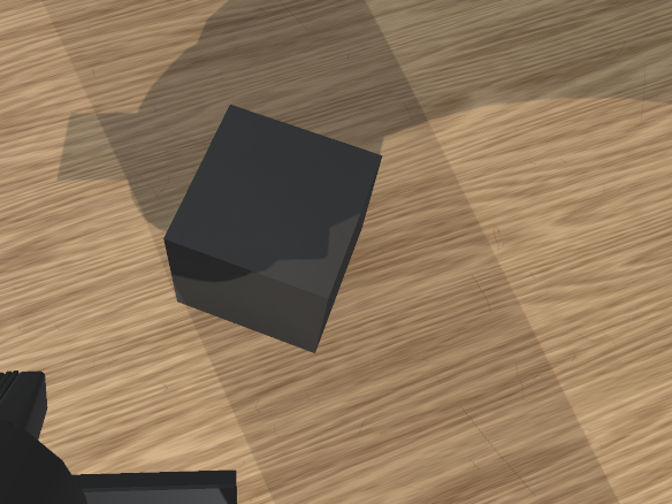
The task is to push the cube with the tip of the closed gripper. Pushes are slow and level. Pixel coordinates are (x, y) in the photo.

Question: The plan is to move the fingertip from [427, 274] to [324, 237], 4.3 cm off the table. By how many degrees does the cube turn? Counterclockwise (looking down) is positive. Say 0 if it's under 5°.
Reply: 0
